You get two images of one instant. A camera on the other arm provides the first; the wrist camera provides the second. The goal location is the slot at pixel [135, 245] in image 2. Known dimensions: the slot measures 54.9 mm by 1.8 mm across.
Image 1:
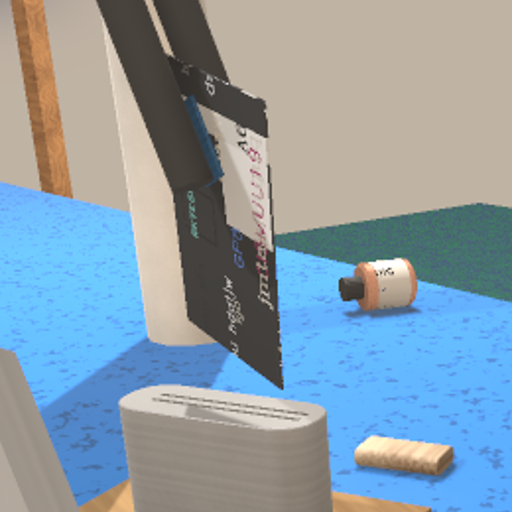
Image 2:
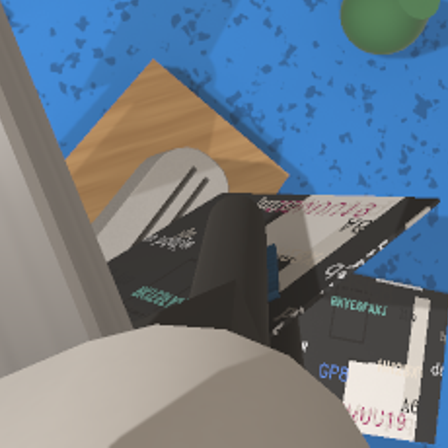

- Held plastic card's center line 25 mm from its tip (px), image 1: (226, 281)
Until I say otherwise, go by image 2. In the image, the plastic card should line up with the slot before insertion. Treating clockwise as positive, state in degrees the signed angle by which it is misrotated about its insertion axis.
+25°
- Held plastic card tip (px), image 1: (233, 353)
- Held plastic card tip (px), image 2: (142, 242)
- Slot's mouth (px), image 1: (232, 404)
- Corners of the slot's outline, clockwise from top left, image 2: (192, 167), (196, 171), (72, 331), (67, 327)
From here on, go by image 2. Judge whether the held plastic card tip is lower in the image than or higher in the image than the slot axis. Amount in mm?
Higher, 1.9 mm
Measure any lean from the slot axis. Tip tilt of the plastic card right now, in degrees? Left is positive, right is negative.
+14°
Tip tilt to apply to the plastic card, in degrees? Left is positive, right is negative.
-14°
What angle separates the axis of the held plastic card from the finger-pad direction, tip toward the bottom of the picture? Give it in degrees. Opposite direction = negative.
0
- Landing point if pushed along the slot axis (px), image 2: (134, 238)
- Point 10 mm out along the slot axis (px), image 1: (229, 374)
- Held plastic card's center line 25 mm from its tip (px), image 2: (182, 250)
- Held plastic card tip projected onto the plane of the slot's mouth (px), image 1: (238, 403)
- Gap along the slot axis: 16.6 mm
